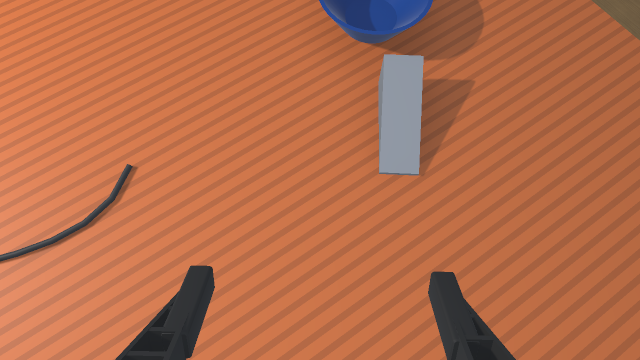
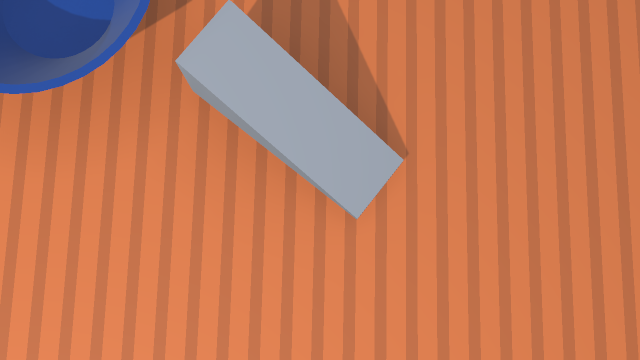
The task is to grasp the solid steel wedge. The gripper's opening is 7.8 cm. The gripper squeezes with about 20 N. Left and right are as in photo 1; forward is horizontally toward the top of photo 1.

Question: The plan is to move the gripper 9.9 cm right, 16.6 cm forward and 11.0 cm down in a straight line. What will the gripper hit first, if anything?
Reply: Nothing
